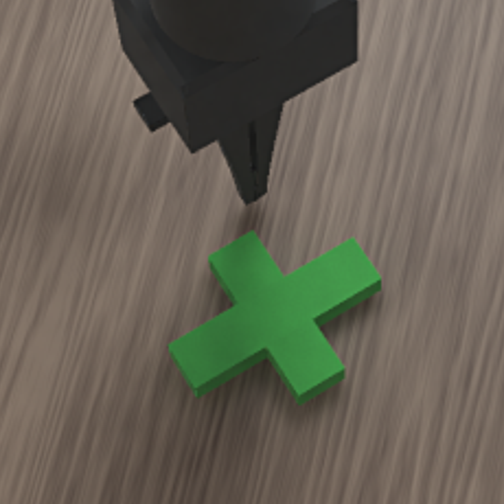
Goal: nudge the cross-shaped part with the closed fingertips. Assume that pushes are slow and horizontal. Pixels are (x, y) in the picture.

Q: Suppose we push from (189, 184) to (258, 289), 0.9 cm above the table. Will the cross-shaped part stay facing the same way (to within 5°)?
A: Yes.

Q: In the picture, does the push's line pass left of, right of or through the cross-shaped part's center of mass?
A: Through it

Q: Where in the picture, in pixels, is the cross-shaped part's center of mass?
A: (275, 317)
